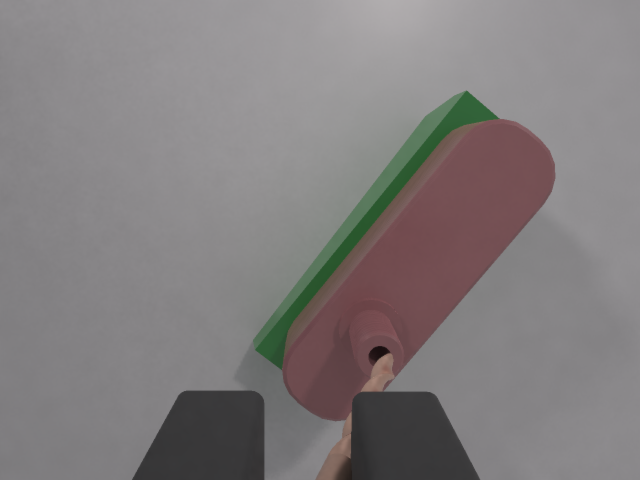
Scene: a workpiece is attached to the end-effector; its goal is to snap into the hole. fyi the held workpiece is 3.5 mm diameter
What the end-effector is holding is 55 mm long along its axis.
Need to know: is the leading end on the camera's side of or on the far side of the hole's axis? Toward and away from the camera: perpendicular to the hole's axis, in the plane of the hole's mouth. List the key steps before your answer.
Leading end at (387, 363), hole at (379, 357)
Gap along the axis ≈ 10.6 mm
Pushed straight in, it lands at (379, 341)
Its miss has a component of 15.2 px towards the camera
Scale that way ≈ 5.48 px/mm
Offset = 15.2 / 5.48 = 2.8 mm
So: Camera's side
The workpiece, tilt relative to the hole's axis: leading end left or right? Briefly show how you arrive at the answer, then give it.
Leading end at (387, 363)
30 mm back along its center line: (341, 465)
If it were straight, that would be at (428, 471)
The difference has a component of 80.4 px left
At about 9.68 px/mm, that's 80.4 / 9.68 = 8.3 mm
Its tail end leans asin(8.3 / 30) = 16° that way, so its leading end points right
So: Right
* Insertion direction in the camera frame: [-0.02, -0.15, 0.99]
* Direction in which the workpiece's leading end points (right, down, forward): [0.28, -0.14, 0.95]
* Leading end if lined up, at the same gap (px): (388, 381)
